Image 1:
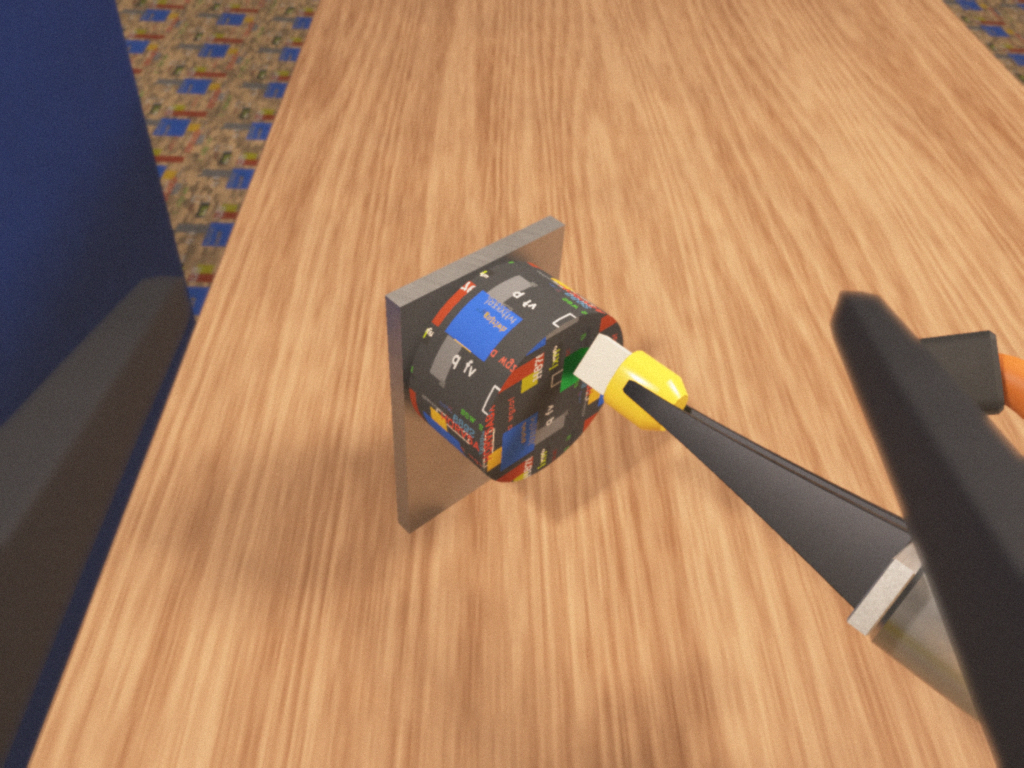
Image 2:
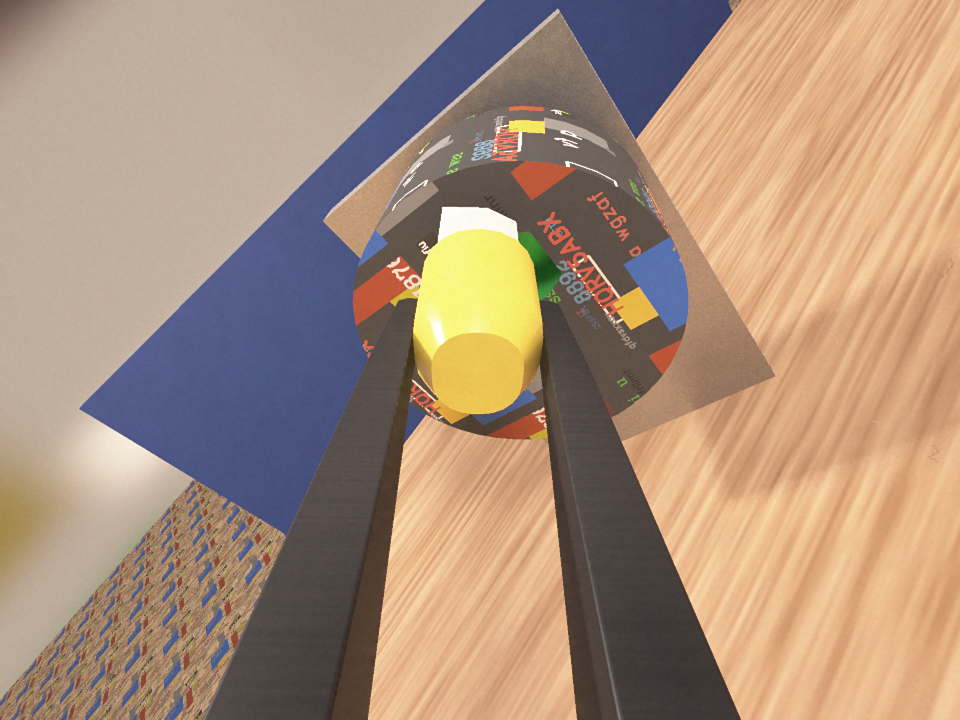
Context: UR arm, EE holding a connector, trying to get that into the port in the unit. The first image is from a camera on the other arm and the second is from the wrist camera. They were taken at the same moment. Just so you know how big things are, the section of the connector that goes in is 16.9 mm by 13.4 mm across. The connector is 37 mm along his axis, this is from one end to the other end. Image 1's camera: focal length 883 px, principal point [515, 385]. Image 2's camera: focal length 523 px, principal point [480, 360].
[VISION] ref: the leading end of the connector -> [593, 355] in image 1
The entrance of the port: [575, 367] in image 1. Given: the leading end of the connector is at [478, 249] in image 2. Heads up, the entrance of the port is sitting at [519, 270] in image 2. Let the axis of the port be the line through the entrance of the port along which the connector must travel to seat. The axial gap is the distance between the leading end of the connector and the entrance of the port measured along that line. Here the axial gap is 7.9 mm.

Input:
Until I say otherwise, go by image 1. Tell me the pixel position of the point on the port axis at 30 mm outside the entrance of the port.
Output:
[635, 411]

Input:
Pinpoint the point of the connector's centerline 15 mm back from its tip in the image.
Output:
[625, 378]

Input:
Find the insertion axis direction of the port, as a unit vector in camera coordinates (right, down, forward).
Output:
[-0.68, -0.54, 0.50]

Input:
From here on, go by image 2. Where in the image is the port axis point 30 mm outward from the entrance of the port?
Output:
[515, 359]

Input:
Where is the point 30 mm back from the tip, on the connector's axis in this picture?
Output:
[477, 346]

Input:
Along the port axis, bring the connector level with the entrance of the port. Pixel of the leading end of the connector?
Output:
[482, 231]

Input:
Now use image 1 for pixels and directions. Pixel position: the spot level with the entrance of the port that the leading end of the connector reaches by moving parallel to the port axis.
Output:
[577, 344]

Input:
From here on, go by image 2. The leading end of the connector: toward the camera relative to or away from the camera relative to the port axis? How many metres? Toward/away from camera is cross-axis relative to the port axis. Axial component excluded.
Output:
toward, 0.0082 m

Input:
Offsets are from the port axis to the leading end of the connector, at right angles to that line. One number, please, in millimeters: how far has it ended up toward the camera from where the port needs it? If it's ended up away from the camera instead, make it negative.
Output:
+8.2 mm

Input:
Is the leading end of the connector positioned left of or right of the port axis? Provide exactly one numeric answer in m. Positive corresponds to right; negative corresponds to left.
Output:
-0.0084

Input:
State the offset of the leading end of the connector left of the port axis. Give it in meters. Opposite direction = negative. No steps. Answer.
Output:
+0.0084

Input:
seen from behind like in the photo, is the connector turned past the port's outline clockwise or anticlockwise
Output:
clockwise

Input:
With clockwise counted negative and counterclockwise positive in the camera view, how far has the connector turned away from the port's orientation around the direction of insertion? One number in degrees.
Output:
-40.2°

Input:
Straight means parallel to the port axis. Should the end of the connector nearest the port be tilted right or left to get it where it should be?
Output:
right

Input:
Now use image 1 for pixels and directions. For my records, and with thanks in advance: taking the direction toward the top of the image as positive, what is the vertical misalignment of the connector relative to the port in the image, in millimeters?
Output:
+7.3 mm
